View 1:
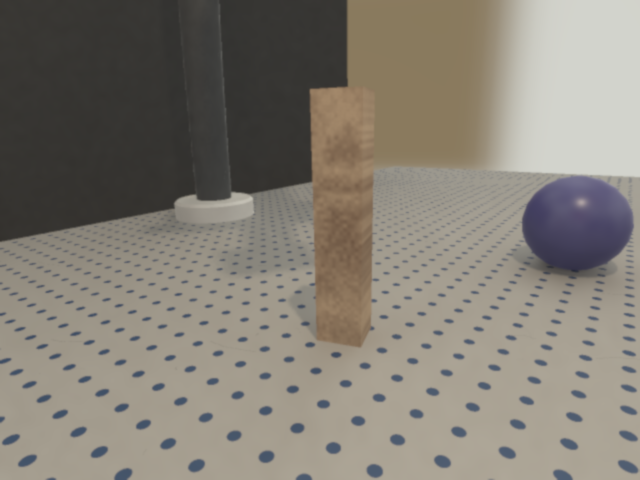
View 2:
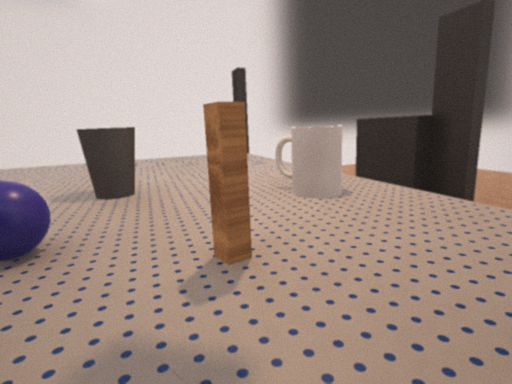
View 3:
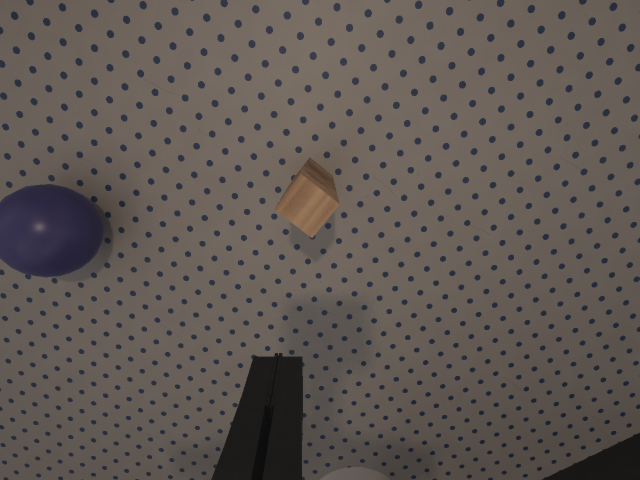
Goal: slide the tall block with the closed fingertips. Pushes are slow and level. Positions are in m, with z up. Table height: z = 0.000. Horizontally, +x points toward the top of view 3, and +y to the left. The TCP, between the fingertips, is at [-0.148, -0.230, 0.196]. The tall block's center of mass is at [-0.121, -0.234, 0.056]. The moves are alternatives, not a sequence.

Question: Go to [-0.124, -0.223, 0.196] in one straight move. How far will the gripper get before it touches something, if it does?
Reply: All the way

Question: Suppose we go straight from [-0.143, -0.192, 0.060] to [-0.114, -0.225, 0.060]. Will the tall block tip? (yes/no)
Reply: yes

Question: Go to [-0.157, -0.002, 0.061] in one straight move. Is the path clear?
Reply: Yes.
